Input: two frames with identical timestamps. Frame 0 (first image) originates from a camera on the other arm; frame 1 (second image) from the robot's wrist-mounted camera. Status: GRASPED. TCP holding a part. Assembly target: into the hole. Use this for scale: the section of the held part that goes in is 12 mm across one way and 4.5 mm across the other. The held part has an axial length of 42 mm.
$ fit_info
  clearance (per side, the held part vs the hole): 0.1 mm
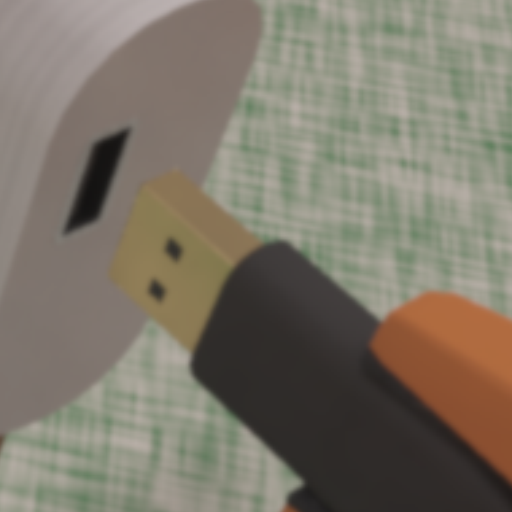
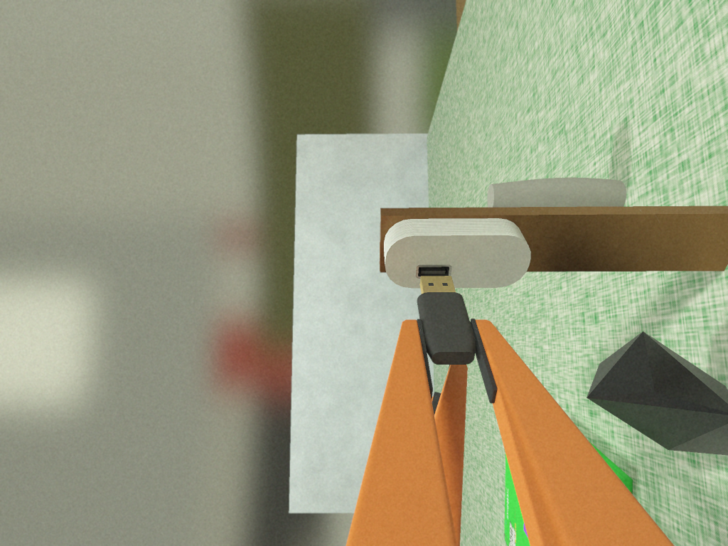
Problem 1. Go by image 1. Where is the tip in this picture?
(140,222)
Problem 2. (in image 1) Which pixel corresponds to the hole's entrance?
(95,182)
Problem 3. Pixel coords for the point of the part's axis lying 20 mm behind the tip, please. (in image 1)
(301,367)
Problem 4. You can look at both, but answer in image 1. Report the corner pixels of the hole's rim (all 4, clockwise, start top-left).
(92,141), (132,124), (98,220), (60,237)
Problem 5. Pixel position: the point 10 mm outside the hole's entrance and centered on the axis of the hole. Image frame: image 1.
(170,249)
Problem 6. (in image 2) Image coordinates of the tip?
(435,280)
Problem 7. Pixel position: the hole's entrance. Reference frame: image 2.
(433,271)
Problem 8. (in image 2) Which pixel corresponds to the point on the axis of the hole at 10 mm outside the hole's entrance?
(436,286)
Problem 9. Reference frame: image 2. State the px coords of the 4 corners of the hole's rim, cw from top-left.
(418,266), (449,266), (448,276), (417,276)
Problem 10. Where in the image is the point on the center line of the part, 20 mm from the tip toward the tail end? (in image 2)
(442,313)
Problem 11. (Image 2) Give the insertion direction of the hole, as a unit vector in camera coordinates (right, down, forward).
[0.01, -0.57, 0.82]
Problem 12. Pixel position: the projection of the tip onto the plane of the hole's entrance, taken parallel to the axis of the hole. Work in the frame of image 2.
(433,271)
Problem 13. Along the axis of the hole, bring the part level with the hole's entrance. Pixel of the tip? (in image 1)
(95,182)
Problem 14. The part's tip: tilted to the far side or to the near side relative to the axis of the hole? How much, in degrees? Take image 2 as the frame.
0.1° to the near side
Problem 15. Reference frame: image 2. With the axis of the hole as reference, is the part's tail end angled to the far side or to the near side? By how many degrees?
0.1° to the far side
